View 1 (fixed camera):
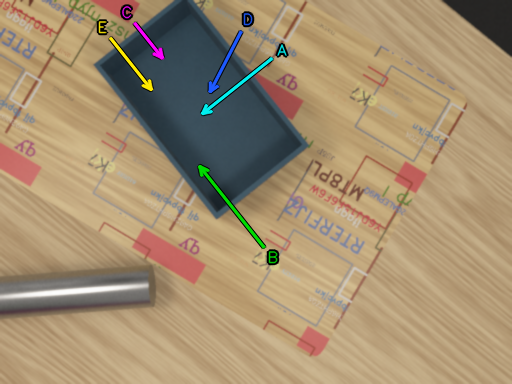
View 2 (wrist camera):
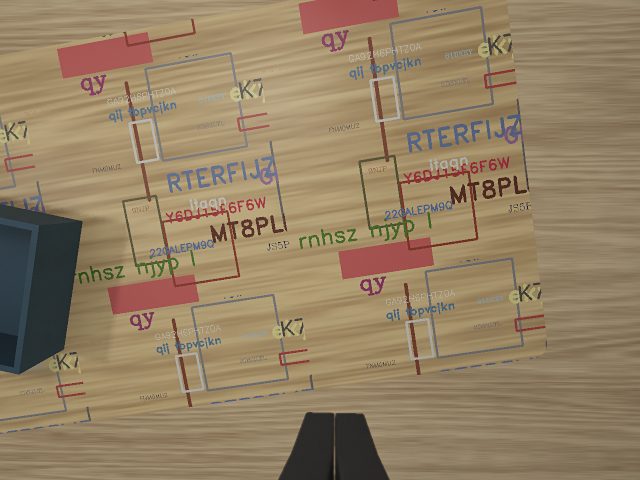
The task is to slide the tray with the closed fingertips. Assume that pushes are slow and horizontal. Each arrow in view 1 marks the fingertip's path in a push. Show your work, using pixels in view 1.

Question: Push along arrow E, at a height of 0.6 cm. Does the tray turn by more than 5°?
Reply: Center of mass: [204, 110]
Path: [110, 38] to [151, 89]
Looking along the push, its line passes 2.5 cm right of the center of mass.
Pushing on the right turns it counterclockwise.
Answer: Yes
